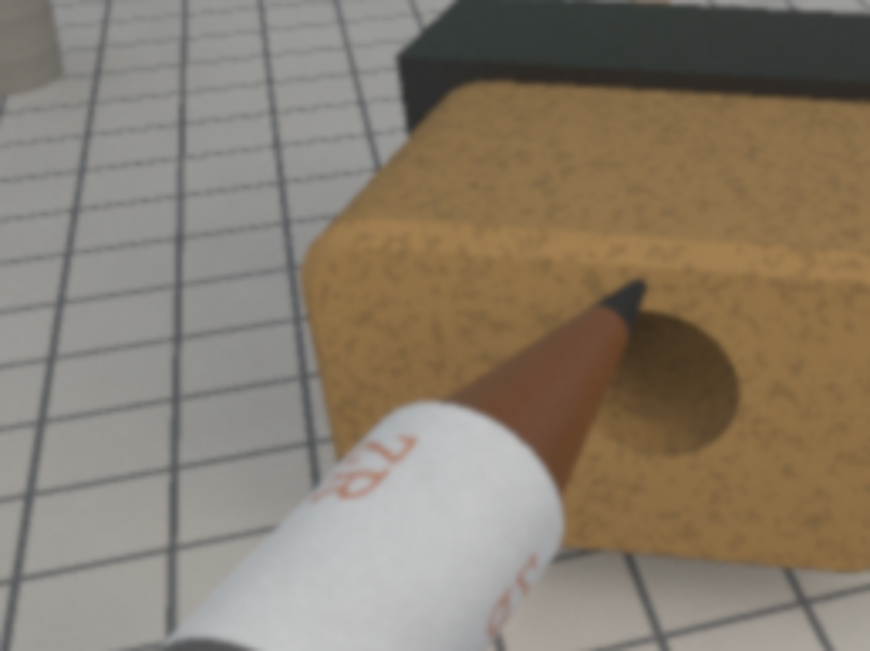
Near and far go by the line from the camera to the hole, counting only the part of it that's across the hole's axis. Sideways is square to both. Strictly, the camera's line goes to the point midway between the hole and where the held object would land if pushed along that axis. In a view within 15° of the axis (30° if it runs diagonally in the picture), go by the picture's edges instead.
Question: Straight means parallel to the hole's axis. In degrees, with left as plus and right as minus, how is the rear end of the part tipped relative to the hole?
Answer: +9°
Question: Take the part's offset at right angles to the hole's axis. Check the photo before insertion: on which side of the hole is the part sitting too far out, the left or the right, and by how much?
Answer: The left, 5.0 mm
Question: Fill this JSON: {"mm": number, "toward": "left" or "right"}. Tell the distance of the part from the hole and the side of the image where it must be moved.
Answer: {"mm": 5.0, "toward": "right"}
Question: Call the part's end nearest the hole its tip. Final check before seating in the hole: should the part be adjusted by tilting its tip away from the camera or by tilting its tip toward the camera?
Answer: It should be adjusted by tilting its tip 4° away from the camera.
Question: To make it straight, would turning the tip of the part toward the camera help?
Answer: No
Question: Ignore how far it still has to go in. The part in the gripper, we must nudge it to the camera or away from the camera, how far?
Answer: Away from the camera, 10.9 mm.
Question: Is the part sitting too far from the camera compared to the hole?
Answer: No
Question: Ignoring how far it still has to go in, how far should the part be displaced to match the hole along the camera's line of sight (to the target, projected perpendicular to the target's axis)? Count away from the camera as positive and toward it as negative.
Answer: +10.9 mm
